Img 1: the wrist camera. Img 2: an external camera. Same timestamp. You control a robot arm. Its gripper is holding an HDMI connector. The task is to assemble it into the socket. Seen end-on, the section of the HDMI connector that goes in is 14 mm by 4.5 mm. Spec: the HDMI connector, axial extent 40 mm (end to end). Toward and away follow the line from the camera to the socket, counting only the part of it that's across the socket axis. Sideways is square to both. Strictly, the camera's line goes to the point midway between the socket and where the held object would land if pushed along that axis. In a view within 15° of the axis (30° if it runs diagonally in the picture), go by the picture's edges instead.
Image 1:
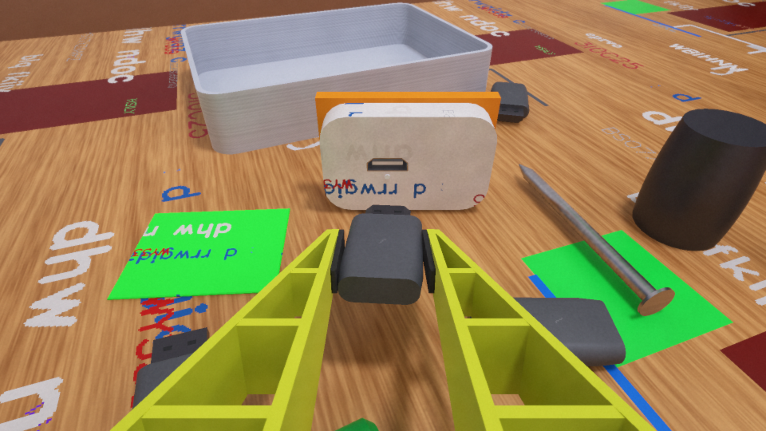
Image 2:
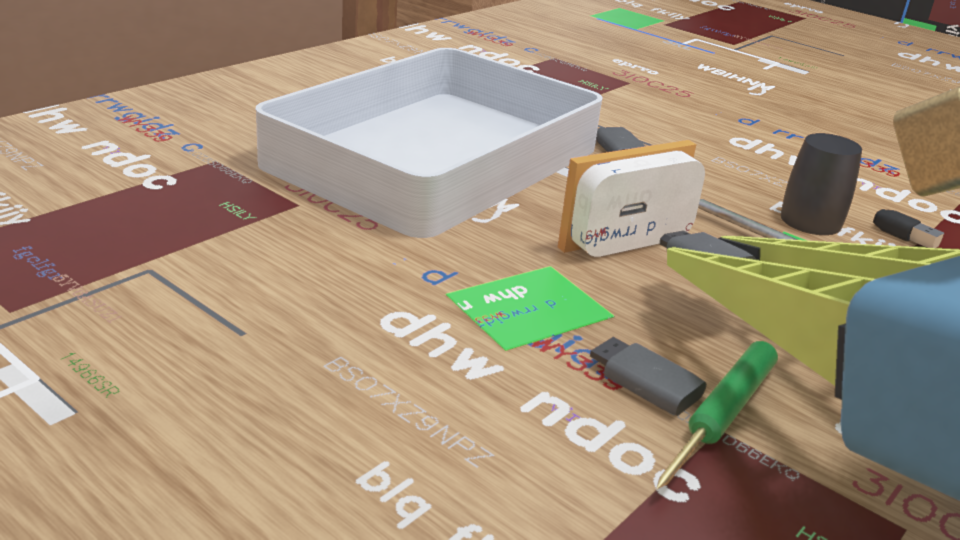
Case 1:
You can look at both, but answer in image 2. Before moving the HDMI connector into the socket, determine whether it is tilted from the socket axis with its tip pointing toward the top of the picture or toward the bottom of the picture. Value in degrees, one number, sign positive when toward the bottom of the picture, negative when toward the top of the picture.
6

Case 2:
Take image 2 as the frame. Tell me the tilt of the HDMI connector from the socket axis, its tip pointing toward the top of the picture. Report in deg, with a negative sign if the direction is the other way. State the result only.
-6

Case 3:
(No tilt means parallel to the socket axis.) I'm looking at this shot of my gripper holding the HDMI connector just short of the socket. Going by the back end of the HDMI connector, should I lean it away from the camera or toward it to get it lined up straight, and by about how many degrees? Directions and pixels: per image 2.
Away from the camera, 9°

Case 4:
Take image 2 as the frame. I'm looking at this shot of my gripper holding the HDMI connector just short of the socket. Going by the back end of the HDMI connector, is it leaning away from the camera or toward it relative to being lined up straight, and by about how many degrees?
Toward the camera, 9°
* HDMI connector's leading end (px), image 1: [388, 211]
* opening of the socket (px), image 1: [387, 164]
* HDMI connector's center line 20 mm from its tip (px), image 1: [384, 245]
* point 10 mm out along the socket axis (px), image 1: [387, 180]
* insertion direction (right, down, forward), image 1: [0.00, -0.63, 0.78]
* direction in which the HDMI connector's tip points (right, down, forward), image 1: [0.07, -0.48, 0.87]
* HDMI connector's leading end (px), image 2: [673, 237]
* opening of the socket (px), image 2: [633, 208]
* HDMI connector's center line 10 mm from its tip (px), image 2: [688, 244]
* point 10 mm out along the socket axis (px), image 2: [647, 218]
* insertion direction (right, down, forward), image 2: [-0.49, -0.48, 0.73]
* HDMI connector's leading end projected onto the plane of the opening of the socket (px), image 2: [633, 209]
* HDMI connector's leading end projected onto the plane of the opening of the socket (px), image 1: [387, 164]
